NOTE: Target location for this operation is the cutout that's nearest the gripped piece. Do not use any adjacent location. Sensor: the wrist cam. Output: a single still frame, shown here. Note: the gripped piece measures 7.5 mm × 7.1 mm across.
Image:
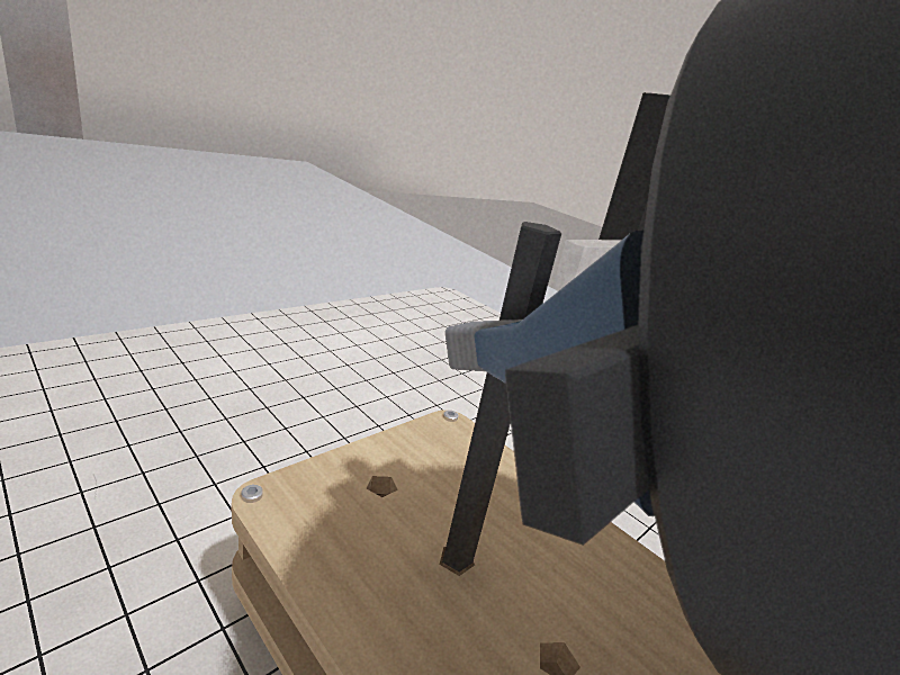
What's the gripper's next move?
It's lined up and straight, so guide it straight in.
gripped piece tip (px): (456, 559)
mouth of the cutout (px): (456, 559)
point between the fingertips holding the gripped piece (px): (490, 337)
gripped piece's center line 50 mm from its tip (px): (501, 378)
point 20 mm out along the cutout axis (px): (472, 495)
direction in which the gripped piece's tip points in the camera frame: [-0.17, 0.90, 0.41]
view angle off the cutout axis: 43°
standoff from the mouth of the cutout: 0.2 mm
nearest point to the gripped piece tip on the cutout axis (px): (456, 559)
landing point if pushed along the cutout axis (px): (456, 559)
